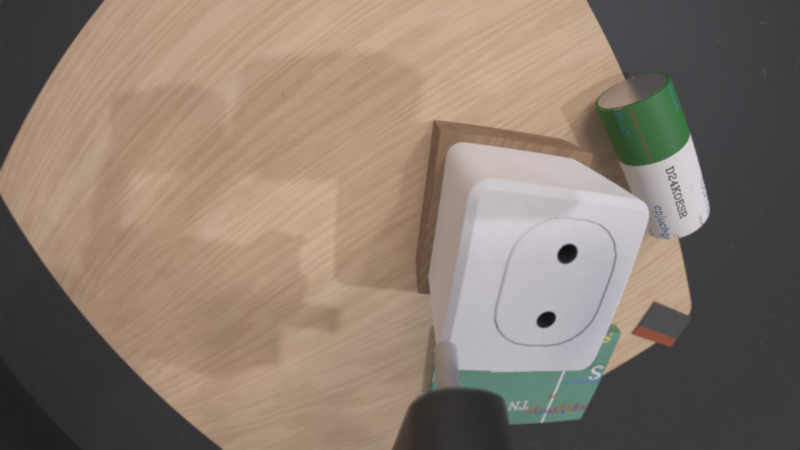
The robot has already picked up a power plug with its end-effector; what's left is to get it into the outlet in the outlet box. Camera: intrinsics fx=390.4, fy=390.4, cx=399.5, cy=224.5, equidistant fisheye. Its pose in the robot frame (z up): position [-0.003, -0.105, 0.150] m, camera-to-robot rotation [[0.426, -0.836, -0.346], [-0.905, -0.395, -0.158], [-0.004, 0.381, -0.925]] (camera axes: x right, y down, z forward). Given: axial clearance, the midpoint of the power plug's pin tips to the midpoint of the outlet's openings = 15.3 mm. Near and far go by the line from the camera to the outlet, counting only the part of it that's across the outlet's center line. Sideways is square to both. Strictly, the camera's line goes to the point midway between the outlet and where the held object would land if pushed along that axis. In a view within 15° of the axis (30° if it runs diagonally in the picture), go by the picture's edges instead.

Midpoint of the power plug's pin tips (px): (434, 373)
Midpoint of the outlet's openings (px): (556, 288)
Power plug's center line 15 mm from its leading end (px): (437, 434)
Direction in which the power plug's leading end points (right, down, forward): [0.01, -0.54, 0.84]
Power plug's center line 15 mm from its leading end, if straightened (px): (439, 426)
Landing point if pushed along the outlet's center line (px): (430, 330)
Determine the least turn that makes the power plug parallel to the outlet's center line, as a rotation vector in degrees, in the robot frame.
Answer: [-4, 10, 0]
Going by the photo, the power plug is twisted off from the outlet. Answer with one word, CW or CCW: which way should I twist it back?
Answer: CCW
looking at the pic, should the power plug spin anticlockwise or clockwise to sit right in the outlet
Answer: anticlockwise
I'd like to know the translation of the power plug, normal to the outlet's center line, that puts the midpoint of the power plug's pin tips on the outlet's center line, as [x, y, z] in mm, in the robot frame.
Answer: [23.7, -23.1, 0.0]
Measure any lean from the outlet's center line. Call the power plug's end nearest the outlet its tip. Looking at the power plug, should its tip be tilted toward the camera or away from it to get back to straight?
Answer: away
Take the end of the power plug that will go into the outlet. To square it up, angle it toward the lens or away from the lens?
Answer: Away from the lens
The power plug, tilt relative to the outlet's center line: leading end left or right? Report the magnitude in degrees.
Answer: Right, 5 degrees
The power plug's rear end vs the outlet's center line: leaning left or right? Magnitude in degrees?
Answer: Left, 5 degrees
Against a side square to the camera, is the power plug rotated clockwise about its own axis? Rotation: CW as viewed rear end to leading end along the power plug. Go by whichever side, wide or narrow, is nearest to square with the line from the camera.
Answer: Yes
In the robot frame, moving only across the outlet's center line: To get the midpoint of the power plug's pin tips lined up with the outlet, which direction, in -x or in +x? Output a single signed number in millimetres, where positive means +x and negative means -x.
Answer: 23.7
